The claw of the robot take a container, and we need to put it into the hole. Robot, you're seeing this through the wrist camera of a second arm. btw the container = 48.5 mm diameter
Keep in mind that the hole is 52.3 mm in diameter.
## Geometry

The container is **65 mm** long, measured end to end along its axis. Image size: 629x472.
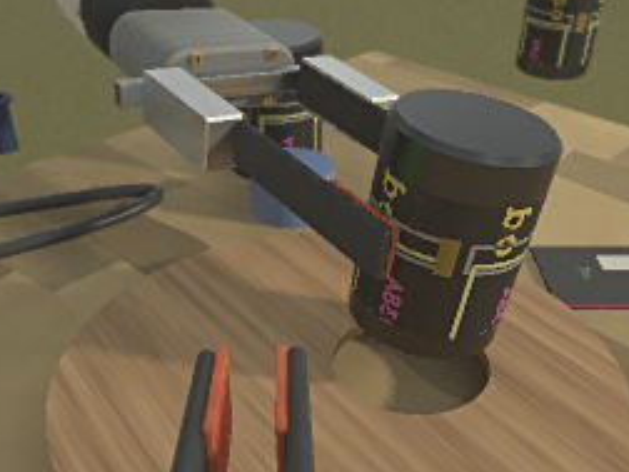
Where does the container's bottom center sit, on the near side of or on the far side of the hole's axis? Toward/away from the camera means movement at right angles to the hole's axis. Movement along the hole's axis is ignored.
Far side
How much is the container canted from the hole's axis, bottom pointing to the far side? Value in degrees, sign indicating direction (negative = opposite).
-1.5
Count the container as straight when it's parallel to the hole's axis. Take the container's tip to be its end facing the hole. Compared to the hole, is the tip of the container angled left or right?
Left.
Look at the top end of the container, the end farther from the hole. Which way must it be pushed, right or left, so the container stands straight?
Left
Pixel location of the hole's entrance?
(410, 361)
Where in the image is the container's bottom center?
(420, 317)
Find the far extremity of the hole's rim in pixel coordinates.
(416, 316)
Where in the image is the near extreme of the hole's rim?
(404, 414)
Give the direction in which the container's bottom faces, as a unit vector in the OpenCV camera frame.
[-0.15, 0.76, 0.63]
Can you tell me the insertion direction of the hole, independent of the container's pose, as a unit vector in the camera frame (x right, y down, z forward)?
[-0.01, 0.77, 0.64]
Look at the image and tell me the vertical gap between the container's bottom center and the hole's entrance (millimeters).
14.9
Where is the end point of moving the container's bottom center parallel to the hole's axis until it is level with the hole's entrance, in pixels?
(415, 353)
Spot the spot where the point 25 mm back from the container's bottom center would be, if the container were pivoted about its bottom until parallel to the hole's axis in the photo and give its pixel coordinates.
(428, 249)
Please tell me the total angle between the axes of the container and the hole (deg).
7.9
